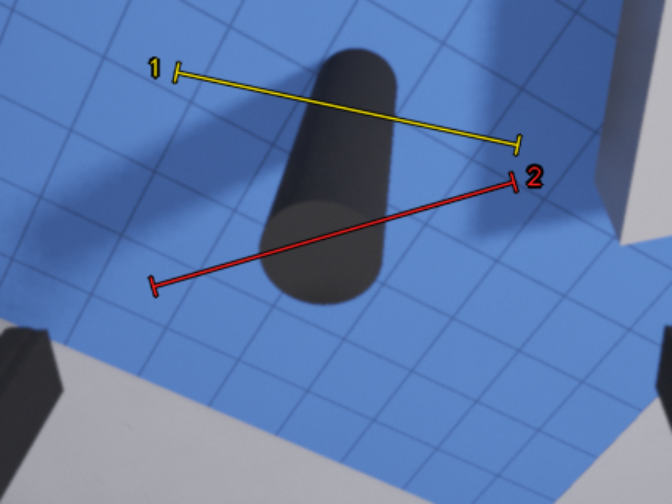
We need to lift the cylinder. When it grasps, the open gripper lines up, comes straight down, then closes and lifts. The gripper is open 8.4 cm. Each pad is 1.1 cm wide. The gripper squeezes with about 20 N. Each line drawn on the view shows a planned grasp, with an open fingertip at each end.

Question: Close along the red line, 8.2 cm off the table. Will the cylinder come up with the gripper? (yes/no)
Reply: yes
